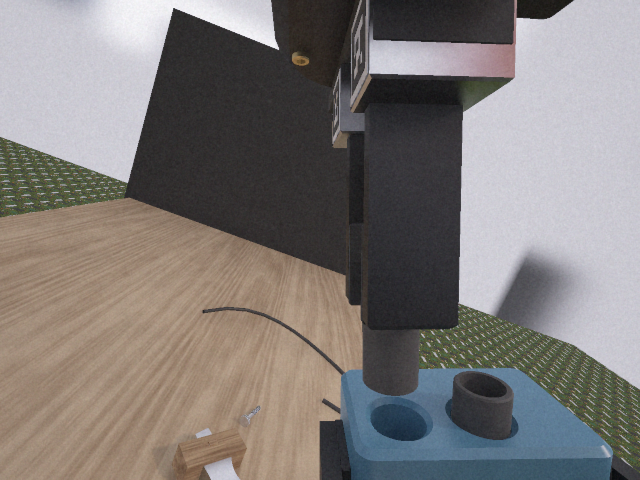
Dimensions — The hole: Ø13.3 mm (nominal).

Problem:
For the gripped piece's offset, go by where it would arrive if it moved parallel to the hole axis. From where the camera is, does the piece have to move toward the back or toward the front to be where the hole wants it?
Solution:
back
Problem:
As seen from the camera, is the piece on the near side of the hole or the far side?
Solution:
near
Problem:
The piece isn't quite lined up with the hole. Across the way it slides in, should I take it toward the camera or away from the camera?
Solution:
away
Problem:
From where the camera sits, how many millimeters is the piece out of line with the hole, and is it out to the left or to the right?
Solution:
2.3 mm, to the left
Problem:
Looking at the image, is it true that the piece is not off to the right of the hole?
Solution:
Yes
